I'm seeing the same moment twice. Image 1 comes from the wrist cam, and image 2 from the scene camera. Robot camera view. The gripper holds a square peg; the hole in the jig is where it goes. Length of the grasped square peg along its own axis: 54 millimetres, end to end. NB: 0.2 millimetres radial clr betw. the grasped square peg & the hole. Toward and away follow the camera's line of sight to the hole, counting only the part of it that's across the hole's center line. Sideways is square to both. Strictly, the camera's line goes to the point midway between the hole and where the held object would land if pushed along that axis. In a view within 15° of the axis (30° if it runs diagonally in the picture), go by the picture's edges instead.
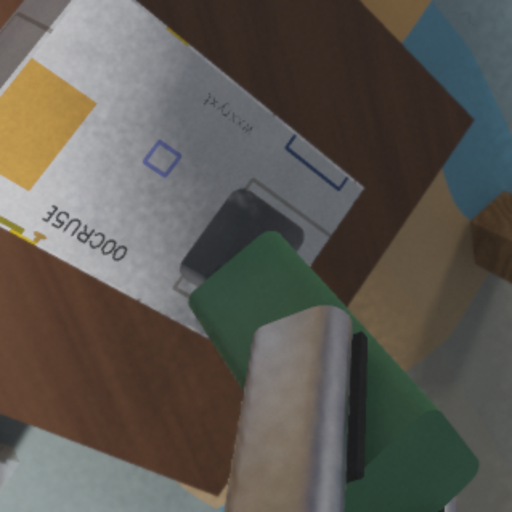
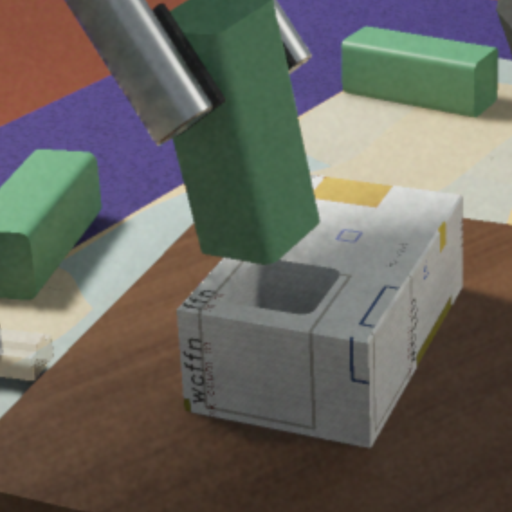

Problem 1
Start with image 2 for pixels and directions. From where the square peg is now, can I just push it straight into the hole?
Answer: Not yet. Swing the square peg's tail end 9.0 deg right, pivoting on its tip. Twist it 13.0 deg counterclockwise, as seen from its tail end. Shift the square peg 4.5 mm right and 1.9 mm towards the camera. Then guide it straight in.
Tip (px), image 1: (256, 294)
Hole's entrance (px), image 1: (244, 252)
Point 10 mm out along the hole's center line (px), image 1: (266, 269)
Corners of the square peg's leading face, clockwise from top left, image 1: (181, 300), (272, 224), (323, 288), (241, 359)
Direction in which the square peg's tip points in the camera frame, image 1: [-0.53, -0.39, 0.75]
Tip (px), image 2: (260, 235)
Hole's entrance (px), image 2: (283, 285)
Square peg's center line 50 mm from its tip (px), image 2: (213, 32)
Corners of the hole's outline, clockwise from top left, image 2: (258, 256), (344, 270), (310, 316), (219, 301)
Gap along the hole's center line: 12.1 mm
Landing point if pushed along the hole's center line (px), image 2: (263, 282)
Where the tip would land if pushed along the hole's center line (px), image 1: (231, 272)
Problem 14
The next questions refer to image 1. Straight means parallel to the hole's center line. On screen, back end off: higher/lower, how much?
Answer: Lower, 7.6°
